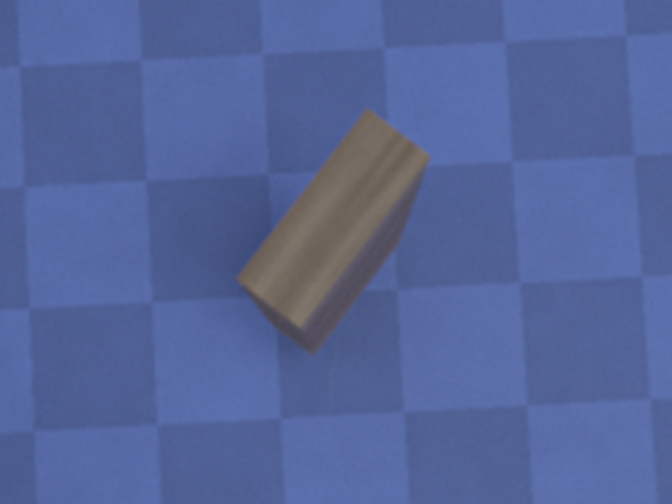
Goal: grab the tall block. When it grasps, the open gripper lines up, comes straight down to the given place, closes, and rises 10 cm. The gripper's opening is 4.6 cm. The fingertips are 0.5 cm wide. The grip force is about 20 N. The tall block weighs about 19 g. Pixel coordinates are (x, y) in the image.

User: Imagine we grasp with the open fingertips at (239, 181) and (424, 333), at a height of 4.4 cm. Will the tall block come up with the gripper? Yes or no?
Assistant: Yes
